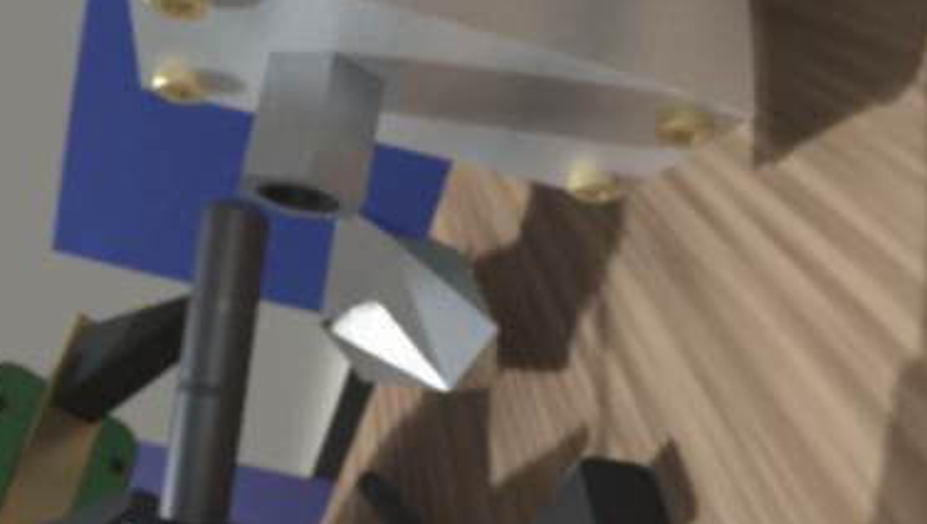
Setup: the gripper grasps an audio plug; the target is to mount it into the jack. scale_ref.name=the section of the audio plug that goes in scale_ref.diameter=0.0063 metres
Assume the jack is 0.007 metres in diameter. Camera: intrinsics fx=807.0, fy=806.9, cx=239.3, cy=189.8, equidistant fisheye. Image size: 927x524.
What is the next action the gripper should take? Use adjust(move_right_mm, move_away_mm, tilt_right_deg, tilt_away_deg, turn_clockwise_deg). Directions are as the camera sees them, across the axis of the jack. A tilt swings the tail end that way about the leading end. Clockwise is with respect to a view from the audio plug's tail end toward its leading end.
adjust(5.6, 8.6, -5, -4, 0)
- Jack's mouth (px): (298, 198)
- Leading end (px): (237, 205)
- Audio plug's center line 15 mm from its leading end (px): (214, 367)
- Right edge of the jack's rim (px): (331, 205)
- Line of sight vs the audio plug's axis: 79°
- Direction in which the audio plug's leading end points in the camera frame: [0.14, -0.97, 0.21]
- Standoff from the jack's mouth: 0.46 cm
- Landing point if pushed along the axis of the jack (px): (248, 160)
